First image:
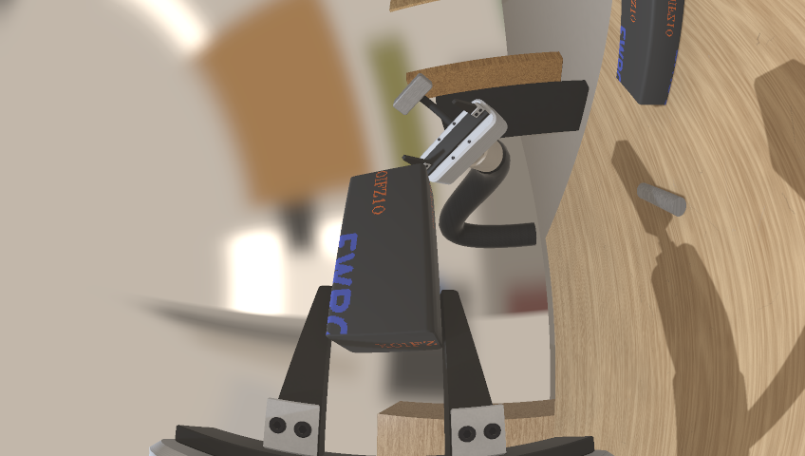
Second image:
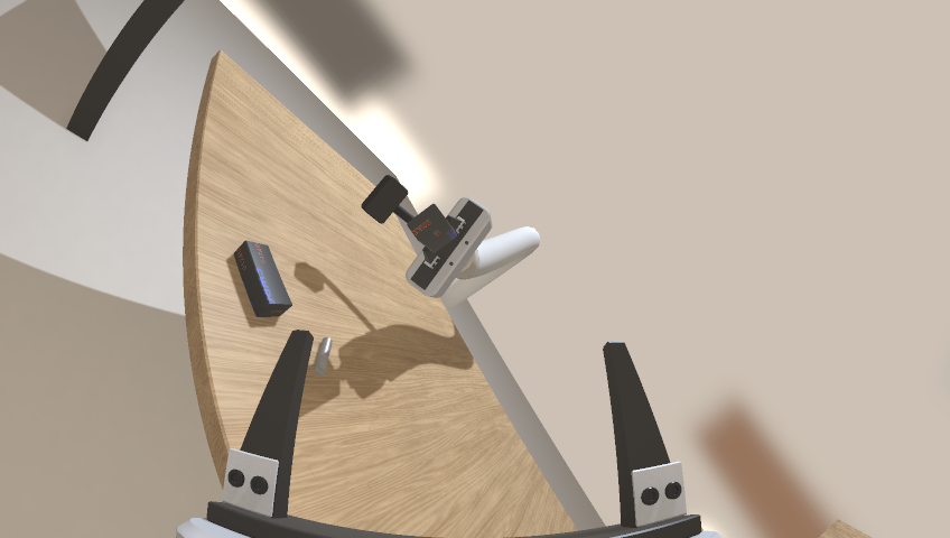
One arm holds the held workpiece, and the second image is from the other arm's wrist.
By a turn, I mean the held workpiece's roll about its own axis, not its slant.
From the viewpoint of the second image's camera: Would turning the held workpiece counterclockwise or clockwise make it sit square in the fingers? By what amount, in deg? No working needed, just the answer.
Counterclockwise, 17°
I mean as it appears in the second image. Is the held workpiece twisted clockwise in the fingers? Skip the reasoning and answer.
Yes
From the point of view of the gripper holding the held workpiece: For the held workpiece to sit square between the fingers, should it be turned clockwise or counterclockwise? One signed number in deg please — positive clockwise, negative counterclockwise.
+17
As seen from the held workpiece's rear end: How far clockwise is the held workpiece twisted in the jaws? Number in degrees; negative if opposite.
-17
